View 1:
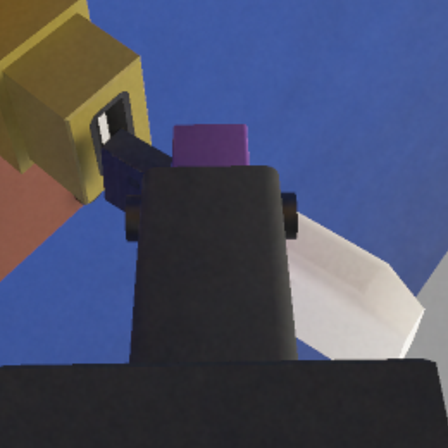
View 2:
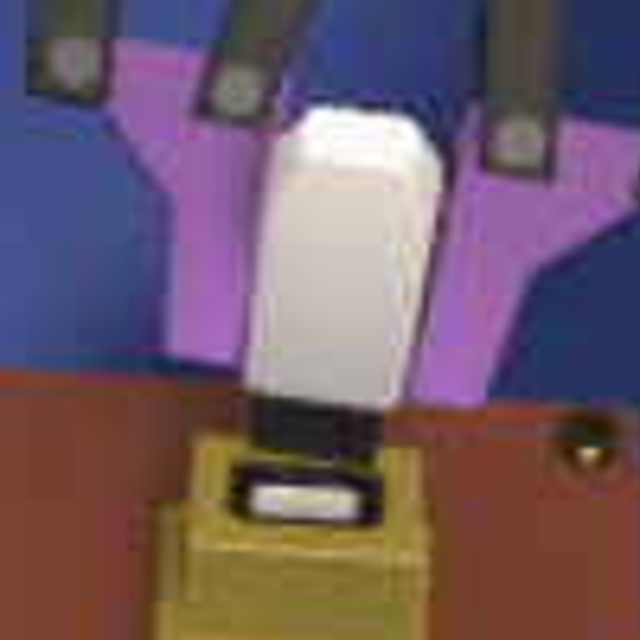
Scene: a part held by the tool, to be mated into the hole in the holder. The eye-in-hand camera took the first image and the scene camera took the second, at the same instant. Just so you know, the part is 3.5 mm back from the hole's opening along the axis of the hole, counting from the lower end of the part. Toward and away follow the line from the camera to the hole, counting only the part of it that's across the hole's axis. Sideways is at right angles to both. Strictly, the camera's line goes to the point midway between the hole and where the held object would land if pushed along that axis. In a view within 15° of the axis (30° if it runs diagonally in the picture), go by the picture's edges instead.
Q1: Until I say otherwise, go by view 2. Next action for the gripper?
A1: Tilt the part's tail end 7° away from the camera, pivoting on its tip. Roll it 6° counterclockwise, as seen from its tail end. Move the part 3.8 mm toward the camera. Then slide it straight in.

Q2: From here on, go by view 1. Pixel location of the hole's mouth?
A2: (113, 134)

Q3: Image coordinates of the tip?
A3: (111, 164)

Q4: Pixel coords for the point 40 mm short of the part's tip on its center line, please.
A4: (366, 317)

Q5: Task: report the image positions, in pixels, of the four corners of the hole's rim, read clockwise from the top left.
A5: (95, 119), (122, 96), (130, 148), (105, 171)

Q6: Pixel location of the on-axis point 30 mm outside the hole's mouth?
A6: (278, 258)

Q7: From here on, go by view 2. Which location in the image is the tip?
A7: (313, 441)

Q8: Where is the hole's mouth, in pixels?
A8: (306, 495)

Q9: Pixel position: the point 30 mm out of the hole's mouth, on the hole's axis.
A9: (338, 275)

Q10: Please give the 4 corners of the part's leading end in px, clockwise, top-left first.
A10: (253, 412), (380, 430), (373, 469), (247, 451)

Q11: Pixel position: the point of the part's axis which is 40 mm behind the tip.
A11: (354, 179)

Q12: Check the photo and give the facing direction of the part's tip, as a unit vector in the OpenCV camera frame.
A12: [0.05, 0.47, 0.88]

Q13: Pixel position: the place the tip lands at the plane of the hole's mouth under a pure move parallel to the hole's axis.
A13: (310, 465)

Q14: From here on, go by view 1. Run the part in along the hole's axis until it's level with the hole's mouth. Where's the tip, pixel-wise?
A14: (94, 150)

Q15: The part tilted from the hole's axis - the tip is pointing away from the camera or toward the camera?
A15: toward

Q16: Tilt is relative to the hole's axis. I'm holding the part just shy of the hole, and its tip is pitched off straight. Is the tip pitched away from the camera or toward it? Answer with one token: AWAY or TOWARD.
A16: TOWARD
